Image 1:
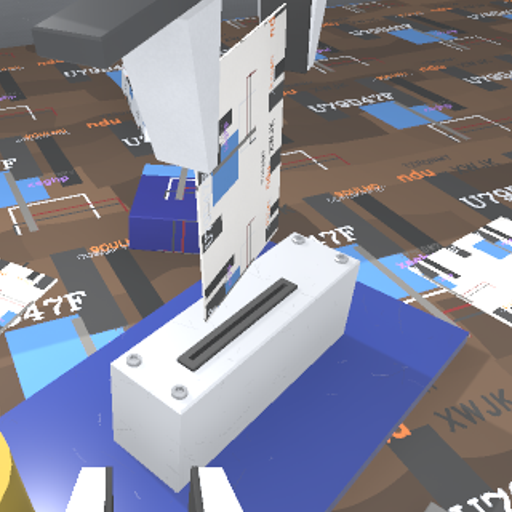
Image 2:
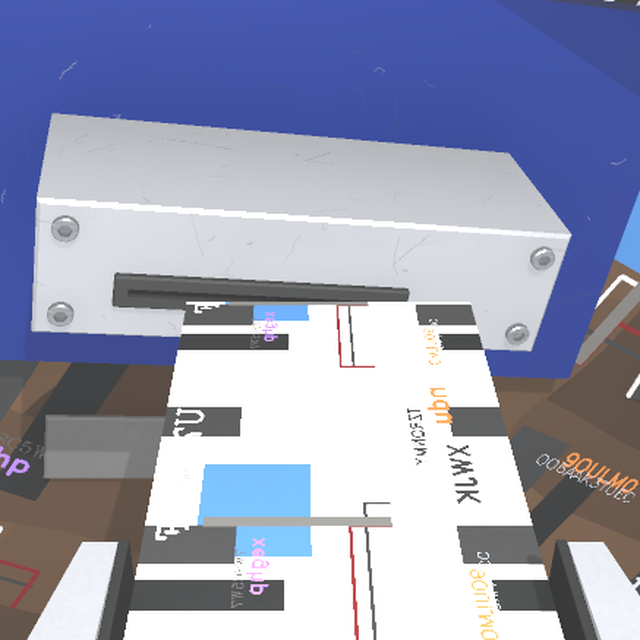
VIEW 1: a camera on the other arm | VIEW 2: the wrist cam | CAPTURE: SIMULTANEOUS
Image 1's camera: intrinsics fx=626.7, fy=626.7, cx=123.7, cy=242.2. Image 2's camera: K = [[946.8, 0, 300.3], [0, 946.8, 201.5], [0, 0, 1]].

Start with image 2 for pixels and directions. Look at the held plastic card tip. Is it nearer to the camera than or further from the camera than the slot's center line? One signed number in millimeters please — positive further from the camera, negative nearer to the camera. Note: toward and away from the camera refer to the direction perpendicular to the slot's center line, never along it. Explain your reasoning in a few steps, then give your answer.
Image 2: tip at (328,302), slot at (265,300)
Image 1: tip at (243,272), slot at (241,318)
Let g be the gap along the axis, d the offset away from image 2's camera, and s the offset to the right in image 2
s ≈ 12.0 mm
In image 2 it looks 3.1 mm out along the axis: 0.59 g + 0.81 d - 0.04 s = 3.1
In image 1 it looks 16.4 mm out along the axis: 0.76 g - 0.13 d + 0.64 s = 16.4
Solving: g = 10.9 mm, d = -3.5 mm
Answer: -3.5
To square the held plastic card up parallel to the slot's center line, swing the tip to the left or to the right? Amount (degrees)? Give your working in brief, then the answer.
Tip at (328,302)
50 mm back along its center line: (337,498)
If it were straight, that would be at (389,501)
The difference has a component of 49.6 px to the left
At about 6.88 px/mm, that's 49.6 / 6.88 = 7.2 mm
Its back end leans asin(7.2 / 50) = 8° that way, so its tip points to the right
Answer: Left, 8°
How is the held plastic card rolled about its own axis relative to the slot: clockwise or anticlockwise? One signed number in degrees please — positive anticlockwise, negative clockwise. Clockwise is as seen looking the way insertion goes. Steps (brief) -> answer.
Across its tip, its midline runs from (194,302) to (462,302)
Matched to the slot, that would run from (195,284) to (458,320)
So it's rolled about 9° anticlockwise
Answer: 9
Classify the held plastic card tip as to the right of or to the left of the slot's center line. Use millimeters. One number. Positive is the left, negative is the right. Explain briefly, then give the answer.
Tip at (328,302), slot at (265,300)
Gap along the axis ≈ 11.0 mm
Pushed straight in, it lands at (318,271)
Its miss has a component of 59.2 px to the right
Scale that way ≈ 4.95 px/mm
Offset = 59.2 / 4.95 = 12.0 mm
Answer: -12.0
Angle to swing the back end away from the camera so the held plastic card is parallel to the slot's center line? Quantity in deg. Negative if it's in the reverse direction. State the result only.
3
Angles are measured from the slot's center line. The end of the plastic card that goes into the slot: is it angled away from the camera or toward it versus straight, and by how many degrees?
Away from the camera, 3°
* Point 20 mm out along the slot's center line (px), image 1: (246,273)
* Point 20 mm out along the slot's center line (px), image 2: (277,362)
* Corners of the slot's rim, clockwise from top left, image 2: (130,289), (392,302), (391,309), (129,297)
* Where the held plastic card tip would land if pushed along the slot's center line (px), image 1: (241,296)
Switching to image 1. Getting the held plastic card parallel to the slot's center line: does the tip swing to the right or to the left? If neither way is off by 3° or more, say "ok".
Left
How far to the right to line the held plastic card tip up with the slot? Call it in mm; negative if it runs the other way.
1.1
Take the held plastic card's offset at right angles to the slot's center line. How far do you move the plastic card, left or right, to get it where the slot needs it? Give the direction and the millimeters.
1.1 mm right
